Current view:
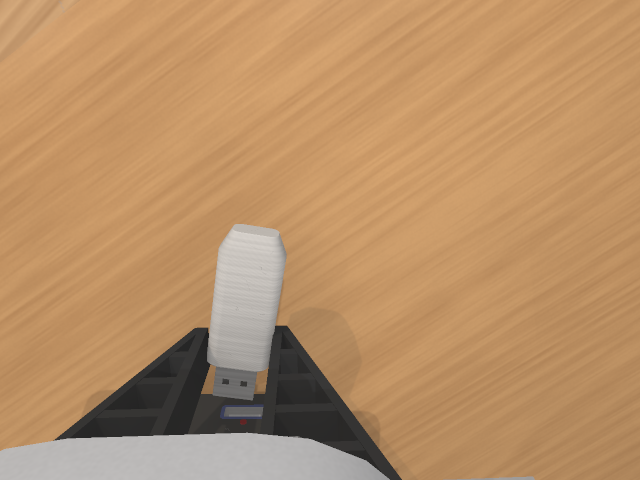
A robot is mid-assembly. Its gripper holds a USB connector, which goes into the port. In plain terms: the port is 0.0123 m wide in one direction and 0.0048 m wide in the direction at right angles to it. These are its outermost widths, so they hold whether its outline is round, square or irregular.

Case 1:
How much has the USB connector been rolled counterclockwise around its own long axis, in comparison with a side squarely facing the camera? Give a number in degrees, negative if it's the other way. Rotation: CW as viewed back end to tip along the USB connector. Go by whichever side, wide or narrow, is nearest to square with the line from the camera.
-3.1

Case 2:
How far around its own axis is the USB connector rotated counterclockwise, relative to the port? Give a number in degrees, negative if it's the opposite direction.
-1.3

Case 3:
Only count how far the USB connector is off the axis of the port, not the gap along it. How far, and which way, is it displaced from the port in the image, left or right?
3.4 mm left

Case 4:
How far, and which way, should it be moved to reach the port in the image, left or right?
3.4 mm right

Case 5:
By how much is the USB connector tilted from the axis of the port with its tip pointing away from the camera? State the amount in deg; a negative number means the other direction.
6.4

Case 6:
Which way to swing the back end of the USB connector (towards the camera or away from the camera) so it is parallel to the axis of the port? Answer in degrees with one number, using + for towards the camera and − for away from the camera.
-6.4

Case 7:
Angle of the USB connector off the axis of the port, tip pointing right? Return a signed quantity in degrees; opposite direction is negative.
-7.0

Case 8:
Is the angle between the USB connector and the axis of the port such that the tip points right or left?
left

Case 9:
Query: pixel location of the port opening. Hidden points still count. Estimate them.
(245, 411)

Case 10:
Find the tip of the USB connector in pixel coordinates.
(233, 393)

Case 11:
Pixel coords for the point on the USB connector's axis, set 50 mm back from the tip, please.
(254, 239)

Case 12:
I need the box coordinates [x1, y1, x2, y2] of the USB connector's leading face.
[212, 386, 254, 401]

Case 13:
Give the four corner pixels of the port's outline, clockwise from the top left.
(225, 407), (265, 406), (264, 416), (223, 416)

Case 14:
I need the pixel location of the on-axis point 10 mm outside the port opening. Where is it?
(244, 382)

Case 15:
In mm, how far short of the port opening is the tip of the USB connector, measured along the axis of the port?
6.6 mm

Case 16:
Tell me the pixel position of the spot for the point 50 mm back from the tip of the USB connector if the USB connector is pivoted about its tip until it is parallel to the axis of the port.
(231, 232)

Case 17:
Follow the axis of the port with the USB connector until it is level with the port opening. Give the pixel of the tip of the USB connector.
(233, 412)
